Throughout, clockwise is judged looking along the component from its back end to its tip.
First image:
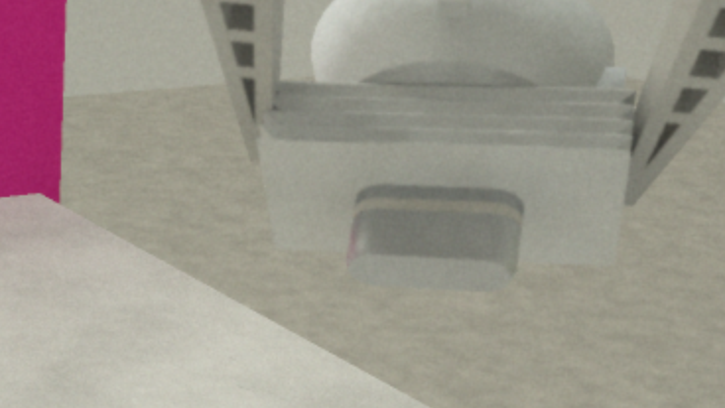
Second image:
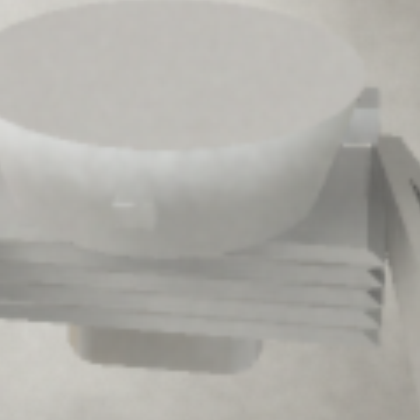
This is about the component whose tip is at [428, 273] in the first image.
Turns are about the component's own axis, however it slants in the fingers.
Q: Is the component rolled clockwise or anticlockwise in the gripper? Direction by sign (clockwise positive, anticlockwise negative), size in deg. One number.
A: 8
